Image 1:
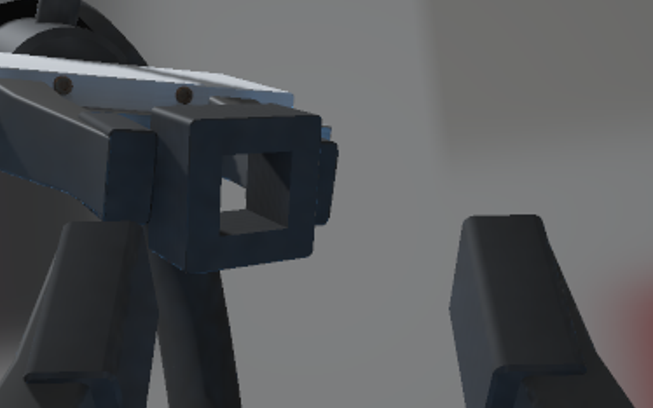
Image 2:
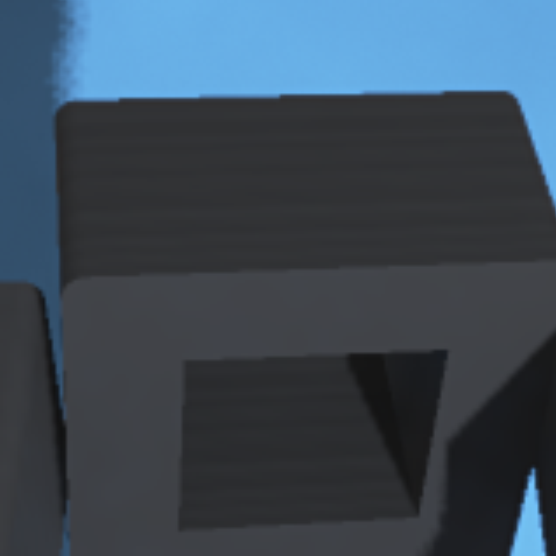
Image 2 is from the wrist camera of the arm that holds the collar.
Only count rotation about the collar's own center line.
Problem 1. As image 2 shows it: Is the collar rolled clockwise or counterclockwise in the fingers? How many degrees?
clockwise, 5°
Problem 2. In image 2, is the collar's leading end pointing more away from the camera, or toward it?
away
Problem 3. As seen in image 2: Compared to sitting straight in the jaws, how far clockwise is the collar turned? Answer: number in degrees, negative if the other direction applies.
5
